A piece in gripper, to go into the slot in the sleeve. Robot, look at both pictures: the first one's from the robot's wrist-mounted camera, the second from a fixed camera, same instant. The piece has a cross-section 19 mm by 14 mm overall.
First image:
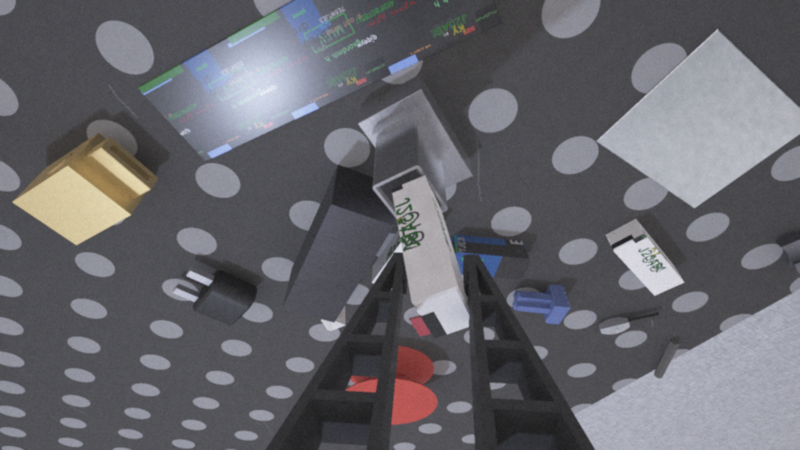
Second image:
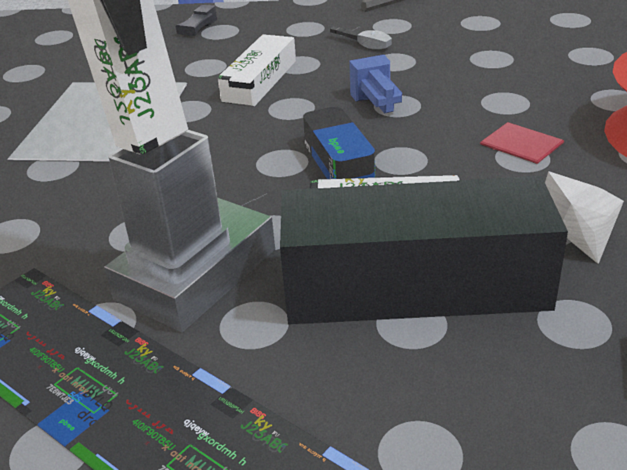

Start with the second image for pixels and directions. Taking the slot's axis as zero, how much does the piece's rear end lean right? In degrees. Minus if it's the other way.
-5
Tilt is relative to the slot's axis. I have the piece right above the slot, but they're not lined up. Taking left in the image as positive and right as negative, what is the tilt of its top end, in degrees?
5°
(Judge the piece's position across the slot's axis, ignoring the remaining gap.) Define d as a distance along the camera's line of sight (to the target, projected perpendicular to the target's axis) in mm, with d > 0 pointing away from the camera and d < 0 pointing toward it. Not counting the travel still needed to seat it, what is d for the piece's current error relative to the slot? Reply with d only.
2
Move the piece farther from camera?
No
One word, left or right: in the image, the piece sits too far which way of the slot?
left
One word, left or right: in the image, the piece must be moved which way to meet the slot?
right
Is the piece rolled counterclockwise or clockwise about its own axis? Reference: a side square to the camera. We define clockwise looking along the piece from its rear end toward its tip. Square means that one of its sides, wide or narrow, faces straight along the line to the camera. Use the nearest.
counterclockwise
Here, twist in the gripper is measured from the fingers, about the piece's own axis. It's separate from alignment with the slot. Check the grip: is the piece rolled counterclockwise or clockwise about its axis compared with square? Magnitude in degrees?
counterclockwise, 20°
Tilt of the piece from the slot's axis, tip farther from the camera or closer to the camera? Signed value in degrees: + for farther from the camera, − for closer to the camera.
-6
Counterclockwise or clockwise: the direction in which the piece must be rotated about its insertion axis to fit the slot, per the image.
counterclockwise
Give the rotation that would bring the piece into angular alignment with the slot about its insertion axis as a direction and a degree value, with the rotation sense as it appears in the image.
anticlockwise 8 deg
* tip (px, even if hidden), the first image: (416, 199)
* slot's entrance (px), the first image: (410, 198)
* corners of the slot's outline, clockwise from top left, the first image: (379, 188), (416, 171), (441, 208), (406, 223)
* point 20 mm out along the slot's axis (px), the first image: (412, 233)
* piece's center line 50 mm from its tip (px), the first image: (440, 292)
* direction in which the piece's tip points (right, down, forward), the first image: [-0.11, -0.62, 0.77]
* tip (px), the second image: (152, 139)
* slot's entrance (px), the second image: (158, 146)
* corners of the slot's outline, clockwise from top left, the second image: (116, 155), (162, 126), (200, 137), (154, 168)
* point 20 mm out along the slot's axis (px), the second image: (147, 89)
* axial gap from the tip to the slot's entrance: 2 mm
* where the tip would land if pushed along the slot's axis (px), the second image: (153, 144)
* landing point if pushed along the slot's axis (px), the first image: (416, 196)
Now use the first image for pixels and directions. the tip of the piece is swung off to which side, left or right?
left
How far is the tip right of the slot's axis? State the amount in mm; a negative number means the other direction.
2
